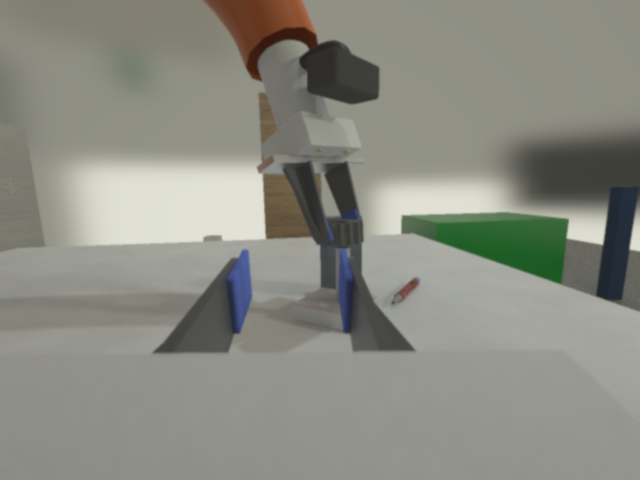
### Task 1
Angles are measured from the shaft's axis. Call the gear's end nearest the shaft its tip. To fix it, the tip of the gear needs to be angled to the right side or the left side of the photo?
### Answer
It needs to be angled to the left side.
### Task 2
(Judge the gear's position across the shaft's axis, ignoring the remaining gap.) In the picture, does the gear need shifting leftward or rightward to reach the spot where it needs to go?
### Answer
It needs shifting rightward.
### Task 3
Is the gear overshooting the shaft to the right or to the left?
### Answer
left
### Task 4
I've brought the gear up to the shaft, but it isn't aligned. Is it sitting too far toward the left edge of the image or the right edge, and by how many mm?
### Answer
The left edge, 1.5 mm
